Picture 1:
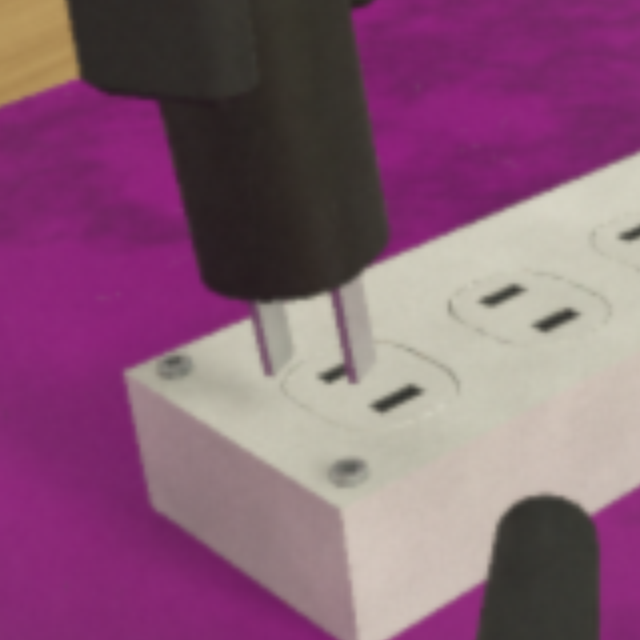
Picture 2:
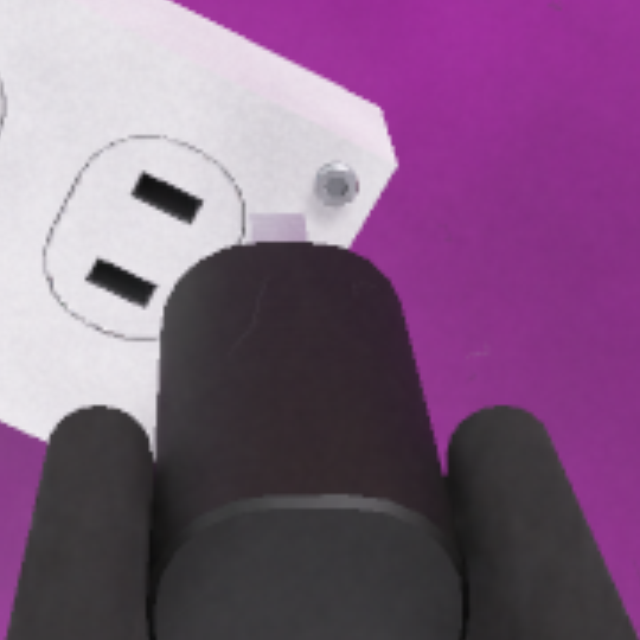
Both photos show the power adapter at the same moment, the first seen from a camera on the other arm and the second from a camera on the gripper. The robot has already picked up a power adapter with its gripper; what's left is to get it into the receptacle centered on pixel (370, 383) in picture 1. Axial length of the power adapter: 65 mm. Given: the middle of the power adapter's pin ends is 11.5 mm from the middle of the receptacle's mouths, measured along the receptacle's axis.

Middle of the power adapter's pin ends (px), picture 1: (321, 370)
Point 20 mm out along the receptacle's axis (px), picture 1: (356, 264)
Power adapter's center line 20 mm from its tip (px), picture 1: (294, 240)
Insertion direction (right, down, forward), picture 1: [0.02, 0.87, 0.49]
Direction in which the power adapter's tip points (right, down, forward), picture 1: [0.08, 0.87, 0.48]
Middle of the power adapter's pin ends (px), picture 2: (275, 266)
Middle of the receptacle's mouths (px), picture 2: (143, 241)
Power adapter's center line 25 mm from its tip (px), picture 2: (285, 372)
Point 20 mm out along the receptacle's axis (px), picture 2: (134, 305)
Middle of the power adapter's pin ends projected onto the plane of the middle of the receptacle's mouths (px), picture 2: (273, 231)
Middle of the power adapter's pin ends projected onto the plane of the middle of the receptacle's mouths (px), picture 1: (330, 441)

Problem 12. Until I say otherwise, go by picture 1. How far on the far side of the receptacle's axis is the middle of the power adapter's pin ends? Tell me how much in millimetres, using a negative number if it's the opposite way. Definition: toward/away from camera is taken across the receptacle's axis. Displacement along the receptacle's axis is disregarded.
-14.7

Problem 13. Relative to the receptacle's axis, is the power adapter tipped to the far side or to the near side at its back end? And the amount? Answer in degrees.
1 deg to the far side

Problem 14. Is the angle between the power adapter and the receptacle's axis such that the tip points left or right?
Right

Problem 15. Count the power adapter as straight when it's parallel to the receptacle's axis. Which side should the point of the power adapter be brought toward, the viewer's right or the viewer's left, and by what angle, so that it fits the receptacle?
The viewer's left, 4°

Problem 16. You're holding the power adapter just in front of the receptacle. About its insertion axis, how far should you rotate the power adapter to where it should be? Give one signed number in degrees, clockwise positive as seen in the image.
+27°

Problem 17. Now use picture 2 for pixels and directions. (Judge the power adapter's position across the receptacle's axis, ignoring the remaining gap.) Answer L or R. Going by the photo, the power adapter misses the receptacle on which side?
R

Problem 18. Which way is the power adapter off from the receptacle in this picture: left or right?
right
